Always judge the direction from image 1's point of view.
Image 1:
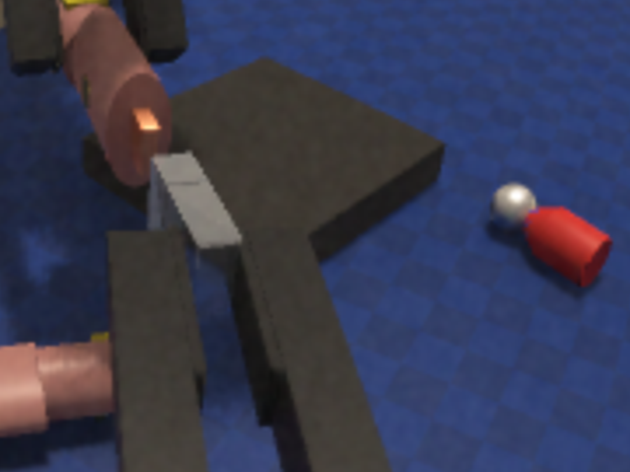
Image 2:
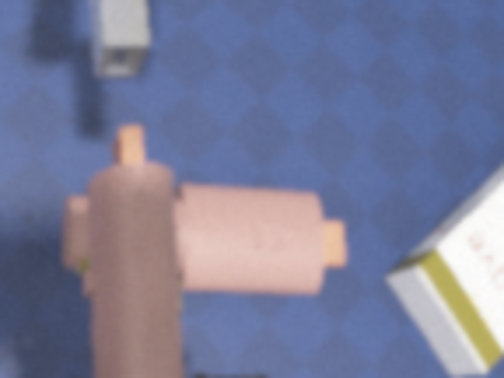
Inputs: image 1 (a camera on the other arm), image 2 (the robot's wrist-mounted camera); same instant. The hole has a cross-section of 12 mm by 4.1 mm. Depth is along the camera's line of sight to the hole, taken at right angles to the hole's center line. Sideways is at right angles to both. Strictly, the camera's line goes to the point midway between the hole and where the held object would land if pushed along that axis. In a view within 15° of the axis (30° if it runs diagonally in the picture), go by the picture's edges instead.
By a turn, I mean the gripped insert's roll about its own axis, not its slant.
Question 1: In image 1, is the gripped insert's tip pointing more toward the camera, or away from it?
Toward

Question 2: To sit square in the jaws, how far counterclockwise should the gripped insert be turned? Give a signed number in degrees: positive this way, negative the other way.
0
